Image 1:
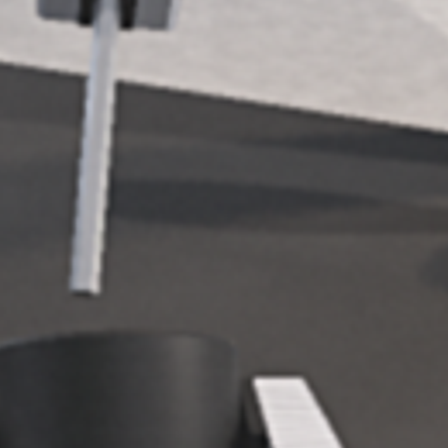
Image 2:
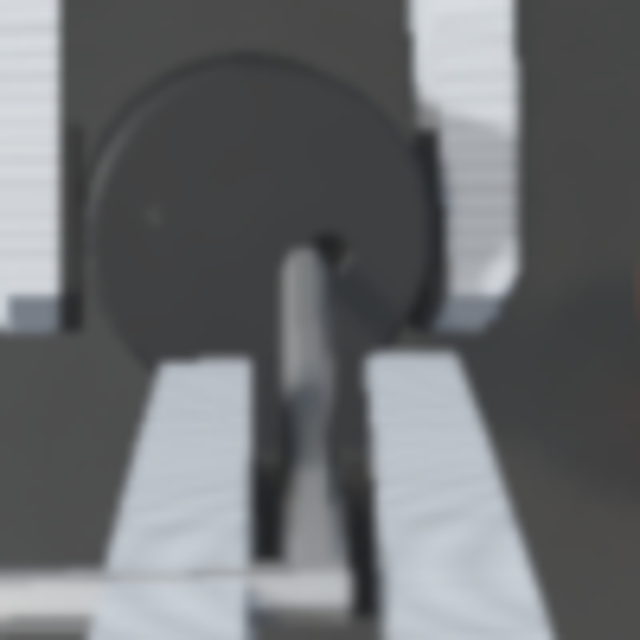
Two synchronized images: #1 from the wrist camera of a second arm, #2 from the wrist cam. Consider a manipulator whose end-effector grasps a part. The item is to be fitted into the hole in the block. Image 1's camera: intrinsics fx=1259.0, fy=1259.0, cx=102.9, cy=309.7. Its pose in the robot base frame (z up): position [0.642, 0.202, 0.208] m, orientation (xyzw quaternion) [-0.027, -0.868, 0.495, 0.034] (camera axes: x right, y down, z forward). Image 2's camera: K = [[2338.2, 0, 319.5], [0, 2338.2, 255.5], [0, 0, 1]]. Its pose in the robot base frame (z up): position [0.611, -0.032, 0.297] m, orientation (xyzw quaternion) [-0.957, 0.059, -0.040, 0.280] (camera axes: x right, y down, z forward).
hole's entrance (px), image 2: (329, 252)
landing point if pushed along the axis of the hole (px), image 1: (85, 351)
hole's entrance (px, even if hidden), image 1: (60, 351)
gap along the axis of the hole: 7.0 mm
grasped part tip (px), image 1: (83, 294)
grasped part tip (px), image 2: (305, 265)
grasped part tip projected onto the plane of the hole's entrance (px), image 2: (295, 254)
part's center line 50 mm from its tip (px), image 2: (312, 463)
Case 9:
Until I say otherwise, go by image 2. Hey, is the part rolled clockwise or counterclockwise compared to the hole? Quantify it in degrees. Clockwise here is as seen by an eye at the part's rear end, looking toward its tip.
Unclear from this view: somewhere between 21 degrees clockwise and 19 degrees counterclockwise. A closer look or another angle would help.
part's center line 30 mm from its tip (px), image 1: (102, 70)
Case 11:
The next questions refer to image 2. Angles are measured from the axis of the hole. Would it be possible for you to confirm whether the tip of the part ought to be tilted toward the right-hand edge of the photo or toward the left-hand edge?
It ought to be tilted toward the left-hand edge.
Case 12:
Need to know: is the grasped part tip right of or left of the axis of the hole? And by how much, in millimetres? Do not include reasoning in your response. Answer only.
left, 2.9 mm
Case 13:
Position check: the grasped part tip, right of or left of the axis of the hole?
left
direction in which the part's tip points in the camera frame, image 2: [-0.02, -0.24, 0.97]
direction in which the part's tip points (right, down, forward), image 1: [-0.08, 0.96, -0.28]
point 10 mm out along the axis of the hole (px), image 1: (58, 270)
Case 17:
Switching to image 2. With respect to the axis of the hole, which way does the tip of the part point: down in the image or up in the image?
up
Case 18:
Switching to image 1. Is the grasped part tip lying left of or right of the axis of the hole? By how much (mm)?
right, 2.9 mm
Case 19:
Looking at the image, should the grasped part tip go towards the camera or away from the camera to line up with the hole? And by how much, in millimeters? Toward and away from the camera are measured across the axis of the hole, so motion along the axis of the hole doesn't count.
0.0 mm
